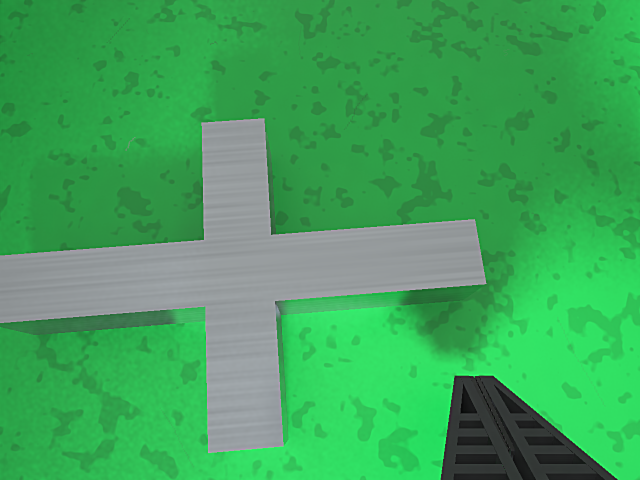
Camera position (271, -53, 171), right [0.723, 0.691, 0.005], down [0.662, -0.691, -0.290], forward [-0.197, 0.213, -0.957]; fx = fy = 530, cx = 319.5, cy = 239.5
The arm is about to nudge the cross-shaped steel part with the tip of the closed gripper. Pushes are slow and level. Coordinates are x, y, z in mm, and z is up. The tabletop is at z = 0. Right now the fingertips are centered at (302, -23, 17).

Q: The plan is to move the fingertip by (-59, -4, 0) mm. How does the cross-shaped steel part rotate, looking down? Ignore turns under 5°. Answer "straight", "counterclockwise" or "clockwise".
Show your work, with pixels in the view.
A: The push goes from (471, 396) to (311, 264).
In the view, it goes mostly left.
The center of mass is at (244, 279).
The push's line passes above the center of mass.
Pushing left, above the center of mass, turns it counterclockwise.
Answer: counterclockwise

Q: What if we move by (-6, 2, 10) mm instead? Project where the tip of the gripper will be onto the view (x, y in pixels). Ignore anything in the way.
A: (467, 372)

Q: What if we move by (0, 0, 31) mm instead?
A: (510, 395)
